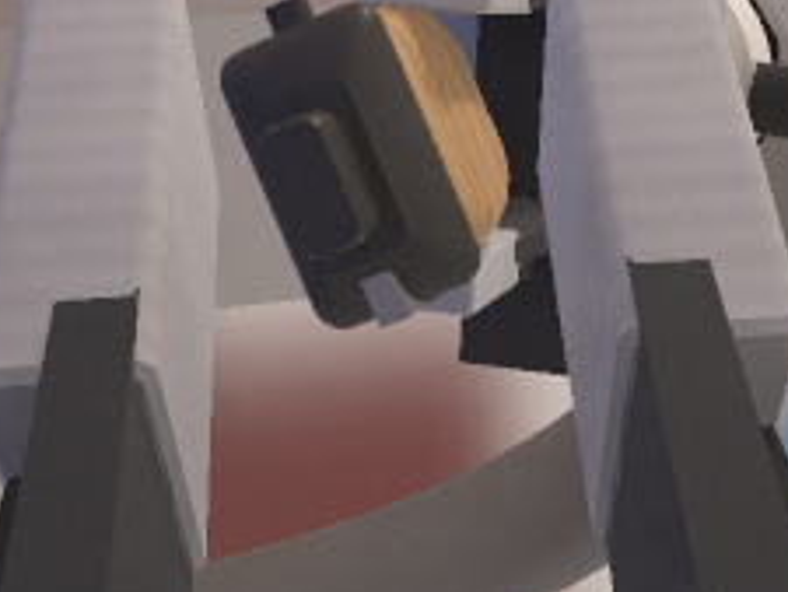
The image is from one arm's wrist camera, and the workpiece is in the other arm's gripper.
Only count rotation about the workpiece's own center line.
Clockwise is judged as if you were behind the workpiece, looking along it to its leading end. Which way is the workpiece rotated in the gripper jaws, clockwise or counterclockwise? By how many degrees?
Clockwise, 26°

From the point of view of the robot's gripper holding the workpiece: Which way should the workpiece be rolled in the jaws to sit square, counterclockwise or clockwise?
Counterclockwise

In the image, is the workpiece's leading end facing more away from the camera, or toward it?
Toward
